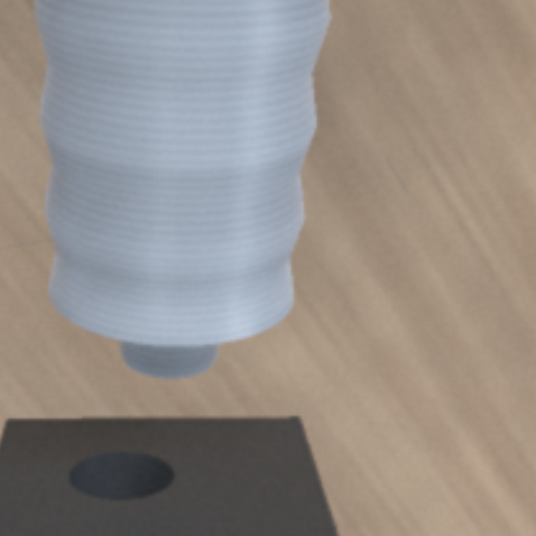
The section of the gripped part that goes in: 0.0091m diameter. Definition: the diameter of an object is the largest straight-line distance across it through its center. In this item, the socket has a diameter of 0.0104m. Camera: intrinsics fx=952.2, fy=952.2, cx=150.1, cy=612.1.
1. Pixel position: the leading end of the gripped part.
[168, 355]

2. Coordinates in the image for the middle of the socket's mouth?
[121, 475]

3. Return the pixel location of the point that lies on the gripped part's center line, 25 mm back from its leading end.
[180, 51]

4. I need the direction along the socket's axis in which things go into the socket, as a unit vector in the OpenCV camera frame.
[0.01, 0.82, 0.57]

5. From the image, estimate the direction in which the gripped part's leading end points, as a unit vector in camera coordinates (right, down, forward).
[-0.02, 0.74, 0.67]

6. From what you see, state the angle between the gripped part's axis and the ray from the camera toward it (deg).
63 deg

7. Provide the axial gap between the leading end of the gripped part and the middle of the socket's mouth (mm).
11.1 mm

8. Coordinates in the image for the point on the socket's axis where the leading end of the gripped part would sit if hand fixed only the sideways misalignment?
[118, 365]

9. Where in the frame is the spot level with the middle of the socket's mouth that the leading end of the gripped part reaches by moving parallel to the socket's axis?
[168, 464]

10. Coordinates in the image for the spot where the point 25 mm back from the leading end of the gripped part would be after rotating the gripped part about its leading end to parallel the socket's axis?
[170, 44]

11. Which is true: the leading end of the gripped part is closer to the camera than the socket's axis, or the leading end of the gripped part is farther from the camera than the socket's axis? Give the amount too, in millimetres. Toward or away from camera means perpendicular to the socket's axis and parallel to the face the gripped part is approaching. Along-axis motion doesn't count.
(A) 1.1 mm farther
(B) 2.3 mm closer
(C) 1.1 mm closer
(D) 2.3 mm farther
D

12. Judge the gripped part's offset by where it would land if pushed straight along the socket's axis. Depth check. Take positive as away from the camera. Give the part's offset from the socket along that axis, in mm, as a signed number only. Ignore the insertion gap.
+2.3

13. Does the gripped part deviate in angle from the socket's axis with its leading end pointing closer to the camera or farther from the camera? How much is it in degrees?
Farther, 8 deg

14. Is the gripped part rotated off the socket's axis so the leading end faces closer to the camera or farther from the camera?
Farther

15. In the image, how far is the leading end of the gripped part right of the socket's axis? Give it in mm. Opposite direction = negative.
4.6

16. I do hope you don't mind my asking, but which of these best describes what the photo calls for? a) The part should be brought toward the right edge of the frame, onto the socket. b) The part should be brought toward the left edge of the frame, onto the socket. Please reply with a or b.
b
